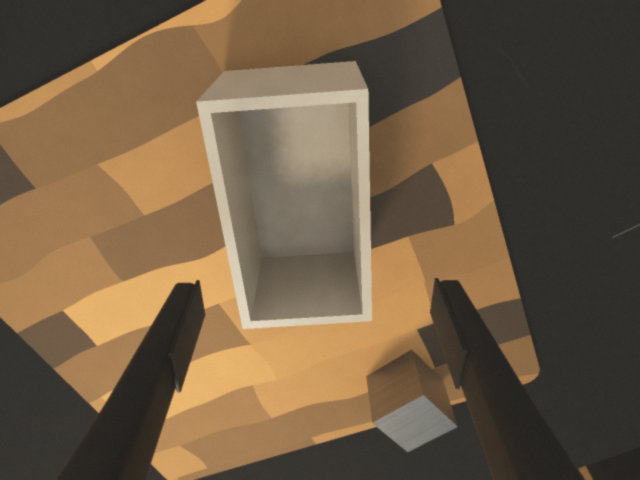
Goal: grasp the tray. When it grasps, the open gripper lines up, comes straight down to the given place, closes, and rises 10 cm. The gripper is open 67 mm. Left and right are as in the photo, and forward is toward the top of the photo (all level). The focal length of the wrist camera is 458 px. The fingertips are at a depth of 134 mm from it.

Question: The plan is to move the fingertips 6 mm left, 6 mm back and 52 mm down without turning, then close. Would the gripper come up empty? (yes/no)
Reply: no

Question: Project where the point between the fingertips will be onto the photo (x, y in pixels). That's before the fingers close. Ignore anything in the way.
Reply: (301, 228)
